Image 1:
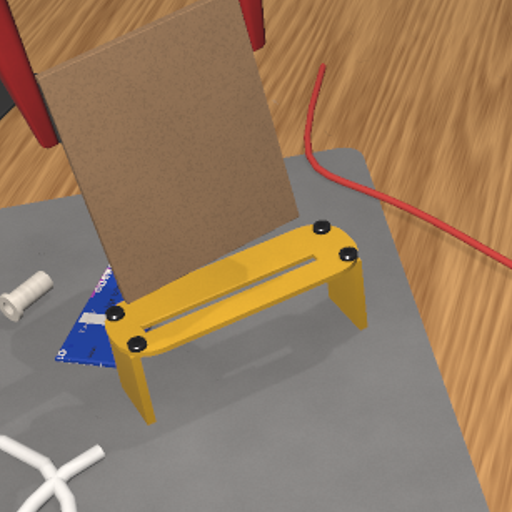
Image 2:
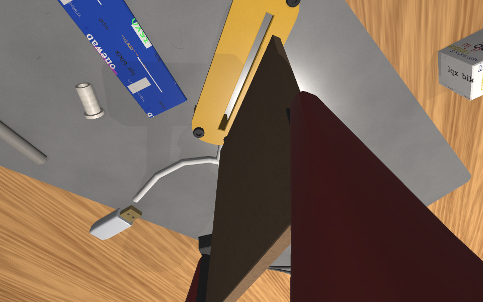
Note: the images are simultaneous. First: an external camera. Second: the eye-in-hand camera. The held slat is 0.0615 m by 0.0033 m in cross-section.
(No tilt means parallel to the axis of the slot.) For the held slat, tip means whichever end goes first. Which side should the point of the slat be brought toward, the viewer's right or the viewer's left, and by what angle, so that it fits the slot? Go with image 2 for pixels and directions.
The viewer's left, 8°
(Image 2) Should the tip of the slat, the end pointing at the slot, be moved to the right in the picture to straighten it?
No
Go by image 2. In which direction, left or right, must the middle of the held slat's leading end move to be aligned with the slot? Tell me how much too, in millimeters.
2 mm right
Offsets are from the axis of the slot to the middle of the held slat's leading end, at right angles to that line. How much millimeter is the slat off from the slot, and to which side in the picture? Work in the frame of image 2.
2 mm to the left
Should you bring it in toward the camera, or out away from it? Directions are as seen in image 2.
In toward the camera
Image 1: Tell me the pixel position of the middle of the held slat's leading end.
(213, 258)
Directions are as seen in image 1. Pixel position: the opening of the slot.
(231, 291)
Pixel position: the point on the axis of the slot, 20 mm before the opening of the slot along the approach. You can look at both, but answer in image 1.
(222, 242)
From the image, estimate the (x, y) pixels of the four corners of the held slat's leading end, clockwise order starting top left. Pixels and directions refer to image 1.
(123, 300), (294, 212), (299, 216), (127, 305)
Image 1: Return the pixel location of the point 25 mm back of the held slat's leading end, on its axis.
(190, 191)
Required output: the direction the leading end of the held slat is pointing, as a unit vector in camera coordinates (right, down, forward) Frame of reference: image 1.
[0.23, 0.76, 0.61]
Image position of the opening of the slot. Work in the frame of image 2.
(242, 79)
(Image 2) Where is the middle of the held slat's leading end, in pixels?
(245, 102)
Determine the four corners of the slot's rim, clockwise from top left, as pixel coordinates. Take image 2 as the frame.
(266, 12), (273, 15), (224, 130), (218, 129)
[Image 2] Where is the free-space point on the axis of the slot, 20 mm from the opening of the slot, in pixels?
(248, 96)
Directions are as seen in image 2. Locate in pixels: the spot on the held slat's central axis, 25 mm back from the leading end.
(246, 134)
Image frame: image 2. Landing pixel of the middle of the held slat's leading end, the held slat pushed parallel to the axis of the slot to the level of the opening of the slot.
(240, 87)
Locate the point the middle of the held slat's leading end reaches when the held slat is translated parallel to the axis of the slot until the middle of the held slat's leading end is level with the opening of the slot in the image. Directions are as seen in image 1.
(220, 298)
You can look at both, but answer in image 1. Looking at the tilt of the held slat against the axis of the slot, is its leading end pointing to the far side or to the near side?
Near side
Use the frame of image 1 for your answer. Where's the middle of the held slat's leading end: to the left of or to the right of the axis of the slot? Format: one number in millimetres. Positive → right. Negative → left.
-4
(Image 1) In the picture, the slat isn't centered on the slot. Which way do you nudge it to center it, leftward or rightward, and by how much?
Rightward, 4 mm
